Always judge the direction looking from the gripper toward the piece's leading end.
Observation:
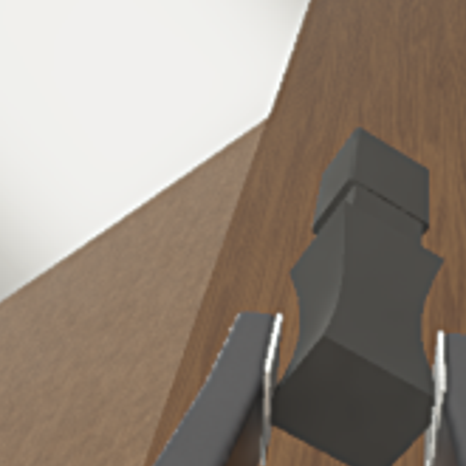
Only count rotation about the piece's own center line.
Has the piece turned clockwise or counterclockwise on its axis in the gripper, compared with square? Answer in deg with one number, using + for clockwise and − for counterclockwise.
+28
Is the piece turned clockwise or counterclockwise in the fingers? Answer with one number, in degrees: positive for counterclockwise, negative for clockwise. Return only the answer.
-28
